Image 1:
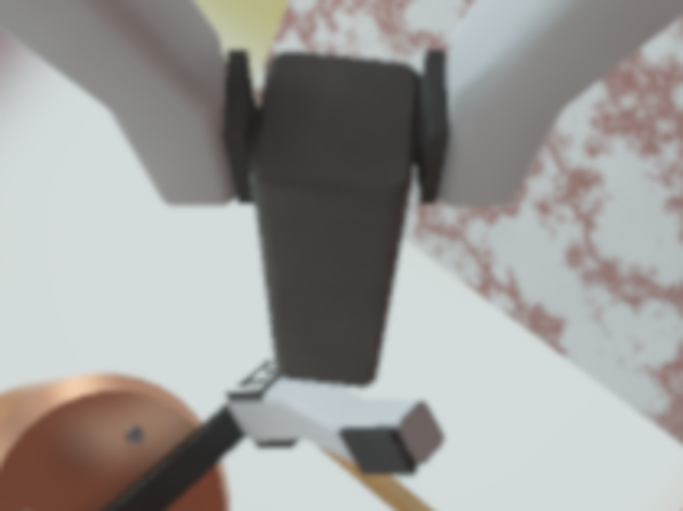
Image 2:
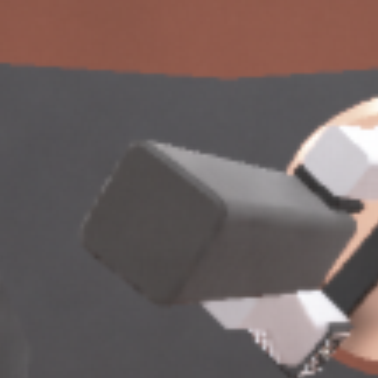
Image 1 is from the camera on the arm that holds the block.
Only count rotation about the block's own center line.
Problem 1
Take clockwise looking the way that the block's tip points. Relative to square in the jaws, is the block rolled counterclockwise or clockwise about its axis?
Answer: clockwise
